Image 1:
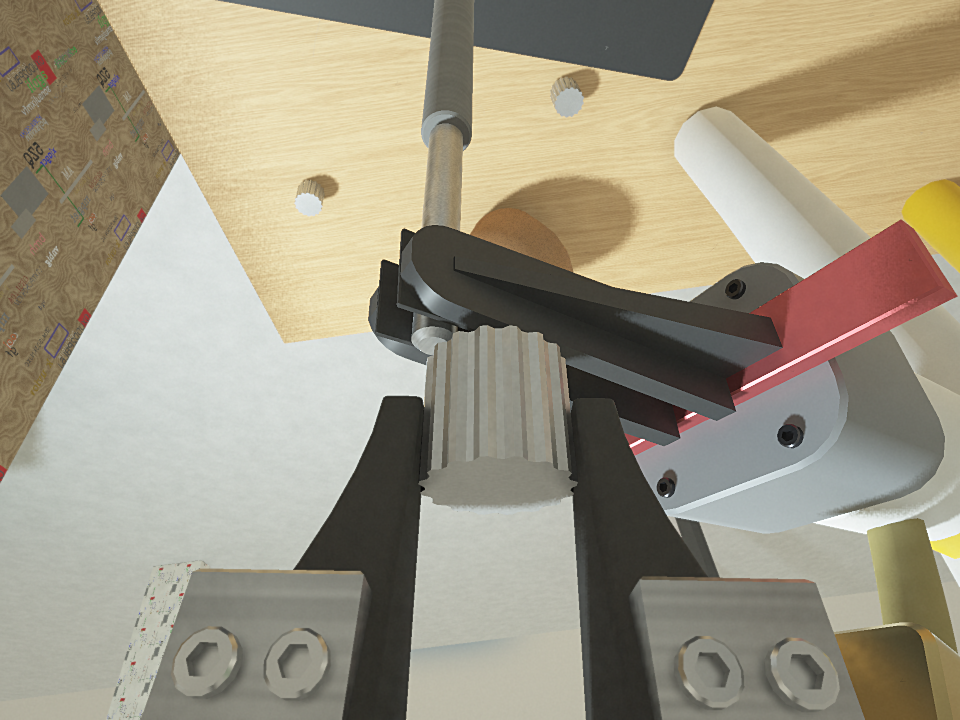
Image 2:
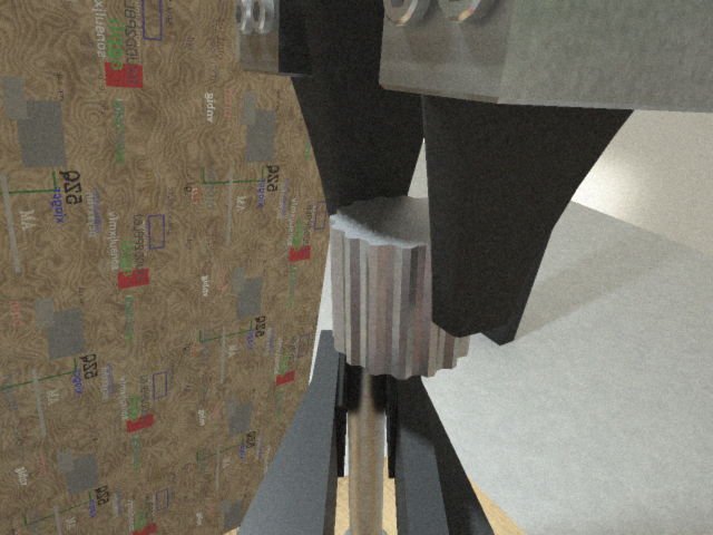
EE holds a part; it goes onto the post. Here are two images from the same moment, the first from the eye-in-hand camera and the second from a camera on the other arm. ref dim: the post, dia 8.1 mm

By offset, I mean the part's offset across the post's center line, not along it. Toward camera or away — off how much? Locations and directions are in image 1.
1 mm toward the camera.

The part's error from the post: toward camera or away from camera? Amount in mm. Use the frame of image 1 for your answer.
Toward camera, 1 mm.

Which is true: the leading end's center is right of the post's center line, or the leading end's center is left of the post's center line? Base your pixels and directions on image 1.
Right

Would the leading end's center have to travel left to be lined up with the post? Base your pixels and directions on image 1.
Yes

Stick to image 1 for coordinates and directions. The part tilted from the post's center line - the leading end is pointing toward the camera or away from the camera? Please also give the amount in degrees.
0°

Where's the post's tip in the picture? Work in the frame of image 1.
(433, 346)

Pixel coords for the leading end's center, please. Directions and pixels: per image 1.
(495, 367)

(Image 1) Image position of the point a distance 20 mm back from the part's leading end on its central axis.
(497, 477)

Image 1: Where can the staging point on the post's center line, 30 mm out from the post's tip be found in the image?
(423, 513)

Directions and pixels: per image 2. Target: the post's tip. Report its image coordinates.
(366, 330)

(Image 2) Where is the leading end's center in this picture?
(400, 336)

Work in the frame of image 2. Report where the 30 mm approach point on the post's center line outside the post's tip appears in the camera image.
(367, 179)

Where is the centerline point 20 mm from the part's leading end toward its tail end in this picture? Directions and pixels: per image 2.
(404, 229)

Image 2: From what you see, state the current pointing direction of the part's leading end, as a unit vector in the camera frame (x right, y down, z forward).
[0.00, 0.90, 0.43]

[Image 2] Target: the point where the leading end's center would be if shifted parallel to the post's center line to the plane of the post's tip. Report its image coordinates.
(399, 358)

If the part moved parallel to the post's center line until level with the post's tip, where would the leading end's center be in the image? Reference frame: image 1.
(495, 345)

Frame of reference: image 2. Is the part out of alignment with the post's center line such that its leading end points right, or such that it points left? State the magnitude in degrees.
0°
